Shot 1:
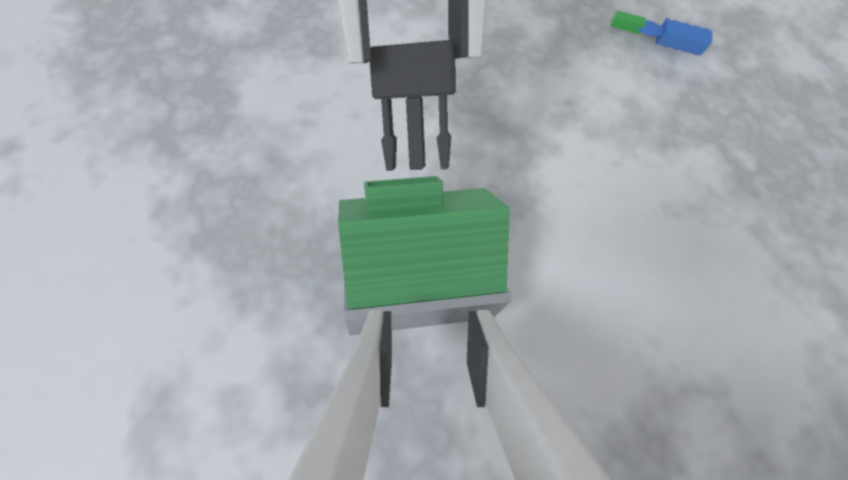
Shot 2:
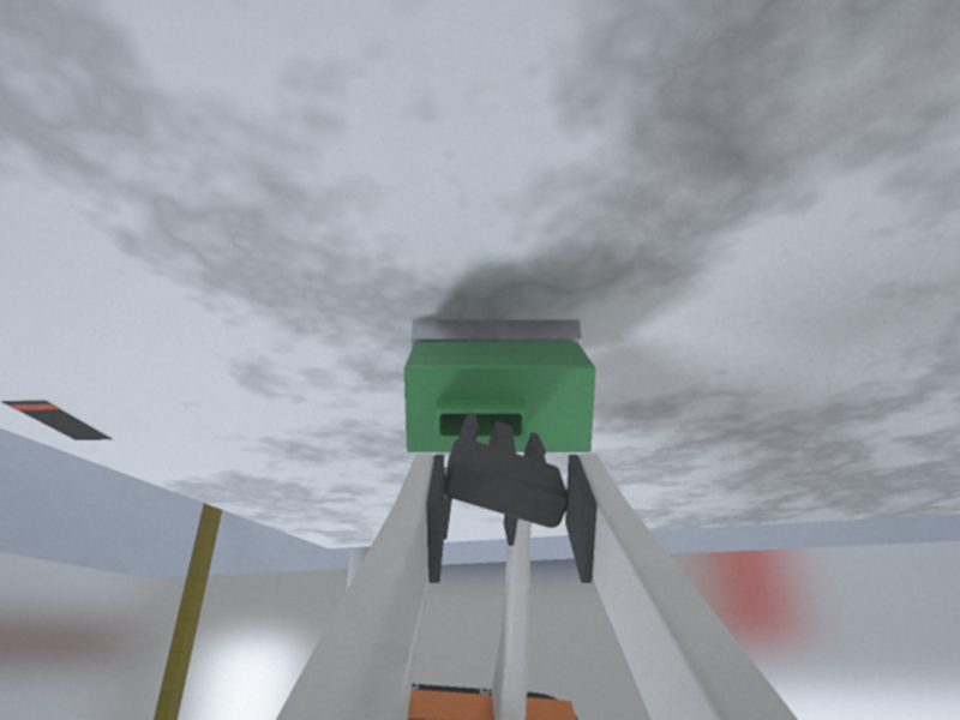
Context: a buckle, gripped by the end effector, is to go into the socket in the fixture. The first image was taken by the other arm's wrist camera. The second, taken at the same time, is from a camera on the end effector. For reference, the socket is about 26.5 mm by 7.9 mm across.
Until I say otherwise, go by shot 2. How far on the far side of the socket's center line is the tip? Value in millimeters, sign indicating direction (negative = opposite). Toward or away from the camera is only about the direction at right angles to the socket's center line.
1
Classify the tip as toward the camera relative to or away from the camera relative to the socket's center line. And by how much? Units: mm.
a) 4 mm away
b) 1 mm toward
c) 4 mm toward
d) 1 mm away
d
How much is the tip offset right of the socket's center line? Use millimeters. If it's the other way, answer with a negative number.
6
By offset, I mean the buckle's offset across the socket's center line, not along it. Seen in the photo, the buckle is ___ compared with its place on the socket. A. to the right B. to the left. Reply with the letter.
A
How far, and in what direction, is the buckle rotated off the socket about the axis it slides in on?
18 degrees clockwise
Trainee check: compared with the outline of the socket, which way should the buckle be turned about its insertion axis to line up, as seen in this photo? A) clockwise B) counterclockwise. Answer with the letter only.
B
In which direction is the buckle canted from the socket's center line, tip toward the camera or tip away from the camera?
away
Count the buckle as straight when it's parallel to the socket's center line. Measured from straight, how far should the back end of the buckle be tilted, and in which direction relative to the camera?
3°, away from the camera
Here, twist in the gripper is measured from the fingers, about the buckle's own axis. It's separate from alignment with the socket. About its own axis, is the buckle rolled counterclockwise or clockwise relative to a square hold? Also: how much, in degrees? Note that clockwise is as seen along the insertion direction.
clockwise, 18°
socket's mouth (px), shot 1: [402, 181]
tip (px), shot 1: [417, 168]
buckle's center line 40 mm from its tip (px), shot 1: [412, 53]
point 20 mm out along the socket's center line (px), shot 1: [399, 127]
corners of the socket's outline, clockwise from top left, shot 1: [367, 182], [434, 176], [438, 181], [368, 186]
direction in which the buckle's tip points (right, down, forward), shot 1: [0.06, 0.95, 0.31]
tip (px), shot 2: [500, 433]
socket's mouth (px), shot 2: [480, 424]
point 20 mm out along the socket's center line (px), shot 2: [481, 452]
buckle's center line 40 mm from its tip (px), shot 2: [506, 491]
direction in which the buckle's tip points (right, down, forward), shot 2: [0.00, -0.22, 0.98]
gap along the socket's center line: 5 mm
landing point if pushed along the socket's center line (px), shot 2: [499, 427]
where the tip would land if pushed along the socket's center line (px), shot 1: [418, 180]
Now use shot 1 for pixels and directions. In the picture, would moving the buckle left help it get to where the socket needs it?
Yes
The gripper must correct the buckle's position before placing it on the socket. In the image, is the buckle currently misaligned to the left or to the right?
To the right
